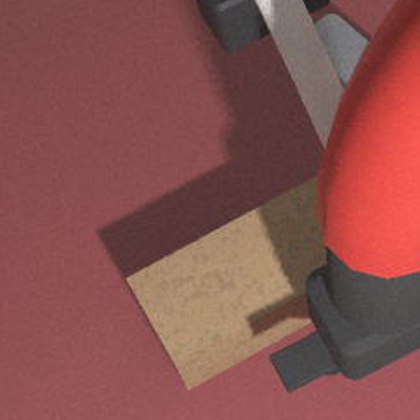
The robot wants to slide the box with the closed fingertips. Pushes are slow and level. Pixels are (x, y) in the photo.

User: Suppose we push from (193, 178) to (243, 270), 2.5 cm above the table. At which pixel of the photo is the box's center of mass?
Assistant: (251, 285)

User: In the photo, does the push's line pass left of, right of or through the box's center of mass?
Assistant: Through it

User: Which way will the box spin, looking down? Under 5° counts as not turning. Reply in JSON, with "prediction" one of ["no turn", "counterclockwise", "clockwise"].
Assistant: {"prediction": "no turn"}
